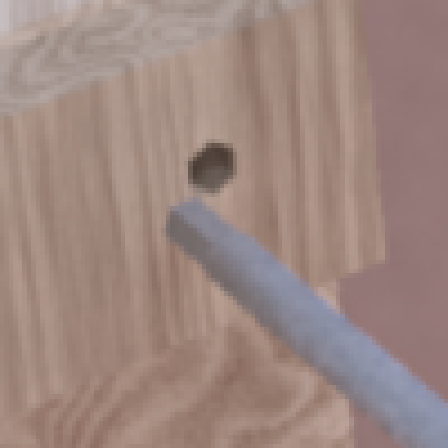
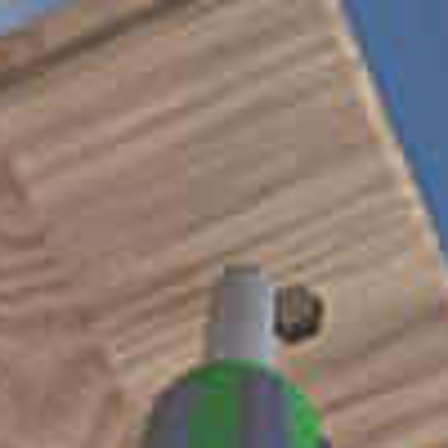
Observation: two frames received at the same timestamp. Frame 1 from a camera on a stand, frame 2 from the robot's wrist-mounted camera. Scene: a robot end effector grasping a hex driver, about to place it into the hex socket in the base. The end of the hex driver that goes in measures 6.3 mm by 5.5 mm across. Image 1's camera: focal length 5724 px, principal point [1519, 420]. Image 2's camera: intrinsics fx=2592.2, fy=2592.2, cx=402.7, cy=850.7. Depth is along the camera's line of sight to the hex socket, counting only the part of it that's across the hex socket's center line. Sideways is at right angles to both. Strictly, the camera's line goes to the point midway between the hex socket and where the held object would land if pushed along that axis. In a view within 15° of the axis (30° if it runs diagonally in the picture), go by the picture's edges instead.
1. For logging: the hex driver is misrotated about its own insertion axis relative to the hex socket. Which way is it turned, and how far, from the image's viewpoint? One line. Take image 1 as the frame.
clockwise 24 degrees

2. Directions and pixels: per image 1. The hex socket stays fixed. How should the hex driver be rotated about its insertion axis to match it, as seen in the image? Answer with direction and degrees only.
counterclockwise 24 degrees

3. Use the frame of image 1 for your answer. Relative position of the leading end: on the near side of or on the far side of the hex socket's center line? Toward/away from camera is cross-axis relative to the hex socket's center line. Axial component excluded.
Near side

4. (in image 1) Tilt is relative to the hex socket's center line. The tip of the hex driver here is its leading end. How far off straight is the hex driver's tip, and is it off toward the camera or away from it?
5°, away from the camera

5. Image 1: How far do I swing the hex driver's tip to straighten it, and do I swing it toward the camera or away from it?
5°, toward the camera
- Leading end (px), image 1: [187, 221]
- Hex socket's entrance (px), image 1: [211, 169]
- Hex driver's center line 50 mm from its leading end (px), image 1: [411, 414]
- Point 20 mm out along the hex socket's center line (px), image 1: [318, 234]
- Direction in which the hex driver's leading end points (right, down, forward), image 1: [-0.62, -0.42, 0.66]
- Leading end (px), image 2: [242, 290]
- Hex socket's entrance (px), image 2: [293, 314]
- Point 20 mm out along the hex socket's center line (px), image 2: [305, 366]
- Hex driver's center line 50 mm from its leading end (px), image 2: [237, 370]
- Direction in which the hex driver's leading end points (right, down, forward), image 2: [-0.05, -0.34, 0.94]
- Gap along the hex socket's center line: 2.1 mm
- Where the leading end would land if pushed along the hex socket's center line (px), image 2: [241, 285]
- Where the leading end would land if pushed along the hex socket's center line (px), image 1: [176, 214]

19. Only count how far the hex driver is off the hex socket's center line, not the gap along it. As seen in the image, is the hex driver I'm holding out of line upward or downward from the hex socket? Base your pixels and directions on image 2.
upward

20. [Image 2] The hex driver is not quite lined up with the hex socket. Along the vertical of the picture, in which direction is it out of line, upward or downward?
Upward
